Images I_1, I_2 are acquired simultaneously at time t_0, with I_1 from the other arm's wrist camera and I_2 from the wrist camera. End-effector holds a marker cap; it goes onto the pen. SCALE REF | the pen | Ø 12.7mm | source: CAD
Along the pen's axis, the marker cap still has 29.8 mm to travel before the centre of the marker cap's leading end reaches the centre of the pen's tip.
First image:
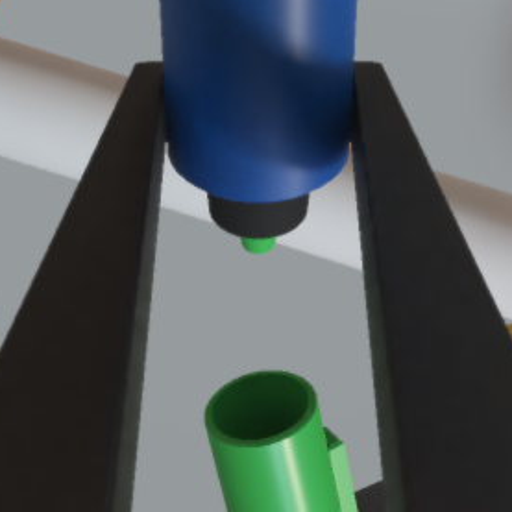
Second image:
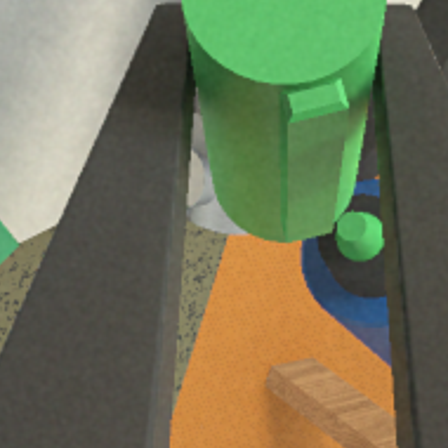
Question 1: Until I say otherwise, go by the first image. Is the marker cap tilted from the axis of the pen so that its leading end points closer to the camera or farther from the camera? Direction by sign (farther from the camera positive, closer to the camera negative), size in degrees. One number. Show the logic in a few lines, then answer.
Leading end at [259, 405]
10 mm back along its center line: [273, 464]
If it were straight, that would be at [259, 455]
The difference has a component of 9.9 px closer to the camera
At about 5.95 px/mm, that's 9.9 / 5.95 = 1.7 mm
Its tail end leans asin(1.7 / 10) = 10° that way, so its leading end points farther from the camera
Answer: 10
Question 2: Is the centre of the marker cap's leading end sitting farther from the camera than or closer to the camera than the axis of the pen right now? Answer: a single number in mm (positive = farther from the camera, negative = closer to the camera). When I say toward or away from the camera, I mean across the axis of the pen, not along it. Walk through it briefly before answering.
The first image: leading end at [259, 405], pen at [258, 243]
The second image: leading end at [283, 172], pen at [351, 226]
Let g be the gap along the axis, d the offset away from the first image's camera, and s the offset to the right in the first image
s ≈ 0.2 mm
In the first image it looks 21.4 mm out along the axis: 0.76 g - 0.65 d = 21.4
In the second image it looks -1.8 mm across the axis (right is positive): -0.99 d + 0.12 s = -1.8
Solving: g = 29.7 mm, d = 1.8 mm
Answer: 1.8
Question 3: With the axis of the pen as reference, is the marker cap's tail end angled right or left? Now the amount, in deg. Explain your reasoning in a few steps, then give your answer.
Leading end at [259, 405]
10 mm back along its center line: [273, 464]
If it were straight, that would be at [259, 455]
The difference has a component of 13.6 px right
At about 7.28 px/mm, that's 13.6 / 7.28 = 1.9 mm
Its tail end leans asin(1.9 / 10) = 11° that way, so its leading end points left
Answer: 11° right
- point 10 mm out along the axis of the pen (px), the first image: [258, 305]
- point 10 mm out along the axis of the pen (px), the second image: [334, 205]
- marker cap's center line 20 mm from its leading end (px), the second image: [283, 114]
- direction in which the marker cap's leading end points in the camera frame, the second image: [0.01, 0.36, 0.93]
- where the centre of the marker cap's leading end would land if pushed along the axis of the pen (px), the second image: [342, 238]
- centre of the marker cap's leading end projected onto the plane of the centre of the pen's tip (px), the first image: [260, 233]
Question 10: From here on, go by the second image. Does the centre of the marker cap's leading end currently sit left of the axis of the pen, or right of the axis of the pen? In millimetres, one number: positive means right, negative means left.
-1.2
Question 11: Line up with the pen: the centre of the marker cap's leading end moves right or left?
right
